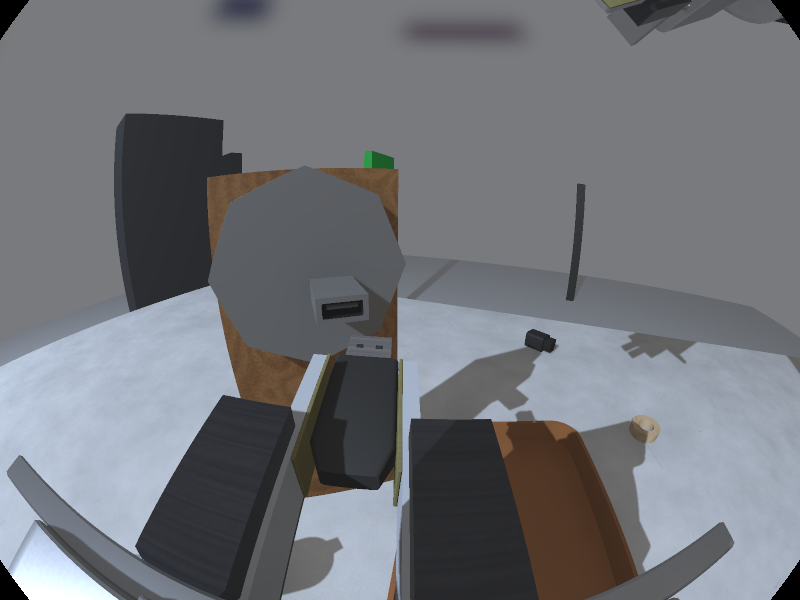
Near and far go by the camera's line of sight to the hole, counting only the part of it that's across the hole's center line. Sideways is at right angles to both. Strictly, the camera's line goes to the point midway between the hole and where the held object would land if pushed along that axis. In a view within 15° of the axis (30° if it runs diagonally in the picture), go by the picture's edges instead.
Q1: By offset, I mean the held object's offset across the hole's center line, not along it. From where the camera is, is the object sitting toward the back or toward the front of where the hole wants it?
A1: back
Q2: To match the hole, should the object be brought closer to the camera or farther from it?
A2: Closer
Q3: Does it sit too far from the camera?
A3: Yes.
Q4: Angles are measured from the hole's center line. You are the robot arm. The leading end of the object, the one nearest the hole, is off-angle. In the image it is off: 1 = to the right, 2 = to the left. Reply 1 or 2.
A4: 1
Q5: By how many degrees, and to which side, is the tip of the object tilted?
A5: 21° to the right
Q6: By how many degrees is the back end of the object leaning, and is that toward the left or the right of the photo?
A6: 21°, toward the left.
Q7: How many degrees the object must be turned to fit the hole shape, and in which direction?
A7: 2° counterclockwise
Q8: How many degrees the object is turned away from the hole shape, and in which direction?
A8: 2° clockwise
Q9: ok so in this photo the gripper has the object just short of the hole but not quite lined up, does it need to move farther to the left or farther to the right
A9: farther to the left
